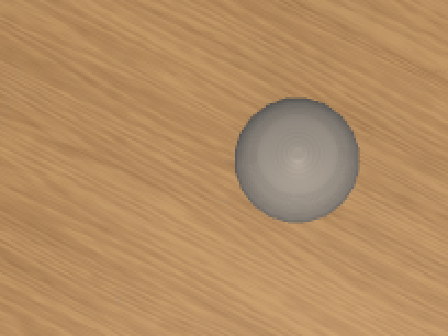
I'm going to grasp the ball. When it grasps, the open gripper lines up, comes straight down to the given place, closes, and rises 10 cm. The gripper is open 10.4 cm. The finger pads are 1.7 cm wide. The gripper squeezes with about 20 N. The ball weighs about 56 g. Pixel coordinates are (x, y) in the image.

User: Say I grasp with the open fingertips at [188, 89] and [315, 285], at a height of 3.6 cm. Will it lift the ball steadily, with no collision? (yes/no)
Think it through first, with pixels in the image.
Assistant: Way in: clear.
The fingers overlap it by 1.6 cm from their tips.
They meet a corner or a slope.
That's too steep for friction to hold.
Answer: no
